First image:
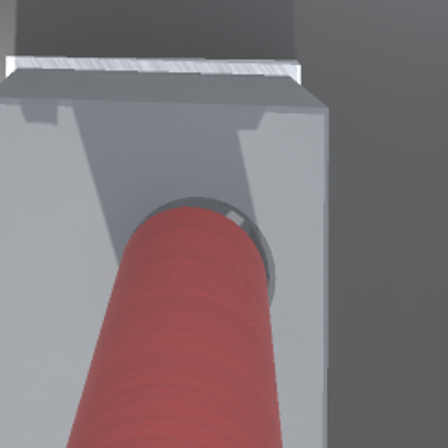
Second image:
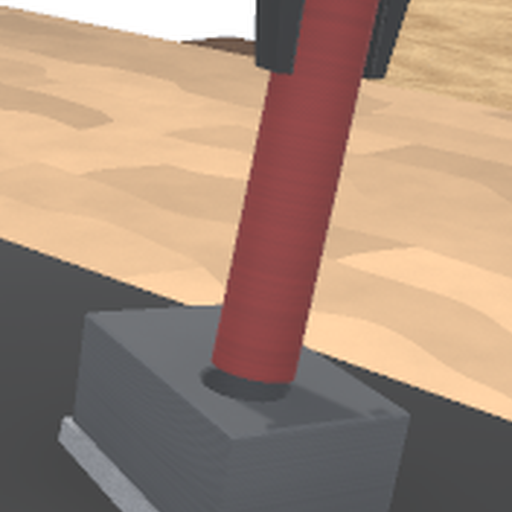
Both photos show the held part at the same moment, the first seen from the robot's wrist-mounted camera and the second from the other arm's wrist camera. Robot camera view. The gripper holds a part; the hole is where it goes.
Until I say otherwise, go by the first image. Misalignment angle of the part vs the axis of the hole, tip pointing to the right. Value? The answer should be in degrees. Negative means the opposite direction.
7
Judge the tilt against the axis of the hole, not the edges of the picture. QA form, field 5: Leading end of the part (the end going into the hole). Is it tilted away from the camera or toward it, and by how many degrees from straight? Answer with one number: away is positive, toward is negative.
-3°
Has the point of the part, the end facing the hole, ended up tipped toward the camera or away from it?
Toward the camera
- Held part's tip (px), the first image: (192, 280)
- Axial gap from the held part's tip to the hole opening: 4.1 mm
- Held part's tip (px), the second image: (253, 368)
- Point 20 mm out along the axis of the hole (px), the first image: (209, 335)
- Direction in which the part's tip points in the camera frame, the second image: [-0.19, 0.96, 0.20]
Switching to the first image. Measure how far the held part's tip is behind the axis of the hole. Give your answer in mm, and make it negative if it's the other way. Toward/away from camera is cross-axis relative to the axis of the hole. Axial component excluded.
-1.2
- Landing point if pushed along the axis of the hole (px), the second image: (250, 383)
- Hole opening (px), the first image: (197, 276)
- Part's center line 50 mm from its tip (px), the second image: (293, 178)
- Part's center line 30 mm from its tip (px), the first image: (180, 402)
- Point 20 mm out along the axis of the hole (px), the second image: (257, 310)
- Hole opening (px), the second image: (244, 382)
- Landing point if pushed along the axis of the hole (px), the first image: (190, 269)
